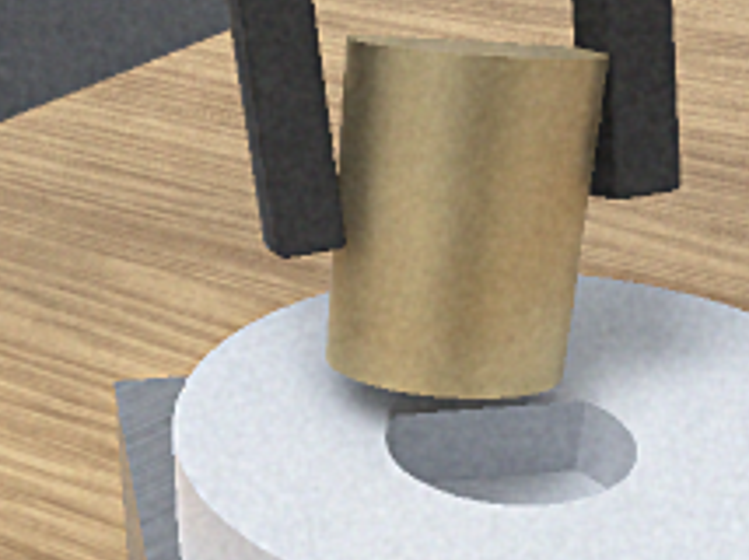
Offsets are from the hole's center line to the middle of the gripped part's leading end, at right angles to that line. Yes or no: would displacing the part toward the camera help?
Yes
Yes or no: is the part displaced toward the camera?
No
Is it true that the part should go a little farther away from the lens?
No
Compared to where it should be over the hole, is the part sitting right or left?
left
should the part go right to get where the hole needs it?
yes
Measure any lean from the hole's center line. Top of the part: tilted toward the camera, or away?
Away
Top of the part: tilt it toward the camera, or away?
Toward
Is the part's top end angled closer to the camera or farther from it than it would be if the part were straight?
It's angled farther from the camera.
